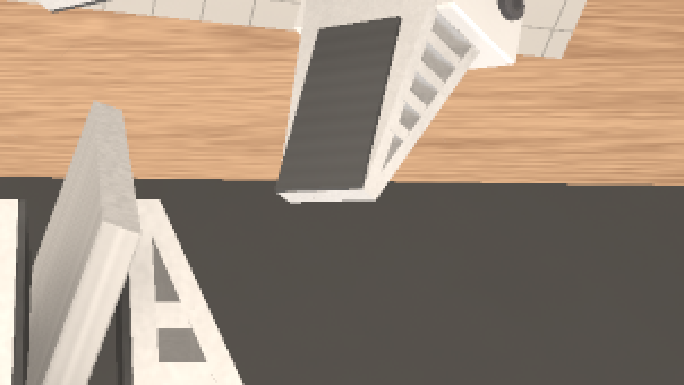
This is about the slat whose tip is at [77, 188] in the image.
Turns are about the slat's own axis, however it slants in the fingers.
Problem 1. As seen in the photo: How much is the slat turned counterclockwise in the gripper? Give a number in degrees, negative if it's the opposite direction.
-20
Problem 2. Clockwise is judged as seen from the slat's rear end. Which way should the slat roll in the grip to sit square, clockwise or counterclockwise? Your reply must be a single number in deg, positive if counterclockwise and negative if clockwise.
20
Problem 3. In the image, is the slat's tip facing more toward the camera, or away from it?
away
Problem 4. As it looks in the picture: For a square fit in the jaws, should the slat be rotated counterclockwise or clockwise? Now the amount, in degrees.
counterclockwise, 20 degrees
